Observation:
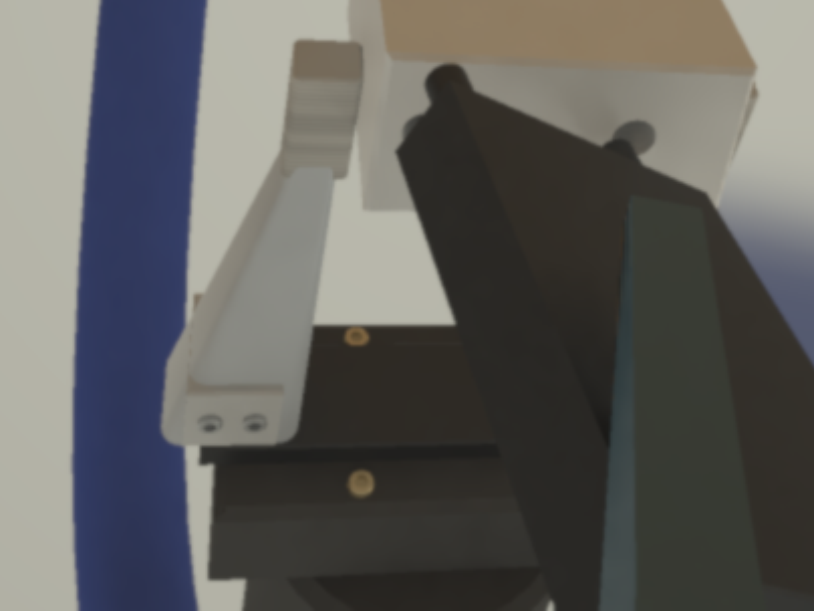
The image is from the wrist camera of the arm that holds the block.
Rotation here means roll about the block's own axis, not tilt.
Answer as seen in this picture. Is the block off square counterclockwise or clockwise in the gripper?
Clockwise

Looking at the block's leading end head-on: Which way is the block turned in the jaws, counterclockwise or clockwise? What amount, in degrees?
27.9 degrees counterclockwise

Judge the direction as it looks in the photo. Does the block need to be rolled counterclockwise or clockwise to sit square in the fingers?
Counterclockwise
